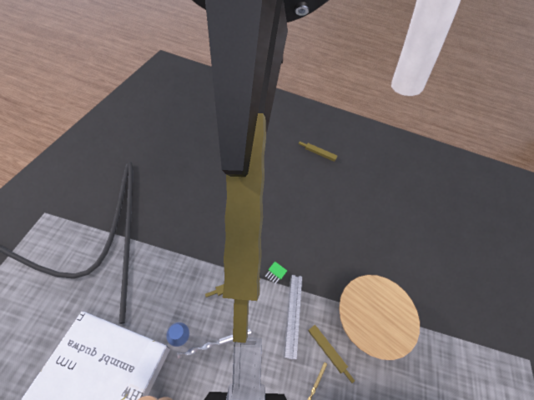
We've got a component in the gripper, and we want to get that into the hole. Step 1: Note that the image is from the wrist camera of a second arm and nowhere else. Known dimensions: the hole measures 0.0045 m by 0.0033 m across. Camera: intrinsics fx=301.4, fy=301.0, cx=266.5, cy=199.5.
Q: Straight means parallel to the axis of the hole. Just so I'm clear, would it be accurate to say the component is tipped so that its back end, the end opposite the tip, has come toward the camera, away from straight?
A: Yes

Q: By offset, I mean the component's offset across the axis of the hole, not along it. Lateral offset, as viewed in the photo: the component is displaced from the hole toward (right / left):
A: Left
